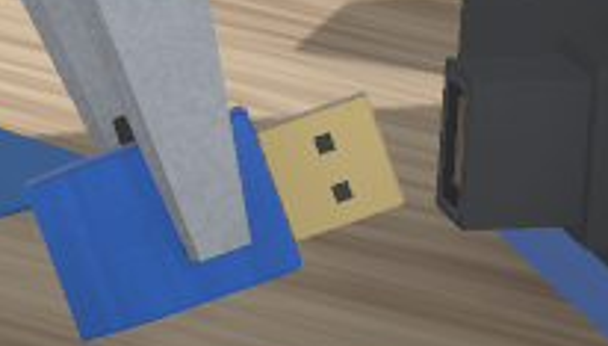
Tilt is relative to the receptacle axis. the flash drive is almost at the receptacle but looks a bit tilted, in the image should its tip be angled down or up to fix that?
its tip should be angled down.
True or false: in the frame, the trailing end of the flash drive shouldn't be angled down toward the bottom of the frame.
True
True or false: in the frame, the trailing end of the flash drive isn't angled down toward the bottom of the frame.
False
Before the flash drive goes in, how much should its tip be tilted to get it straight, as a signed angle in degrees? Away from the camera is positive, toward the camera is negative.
+18°
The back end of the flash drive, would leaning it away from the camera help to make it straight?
No
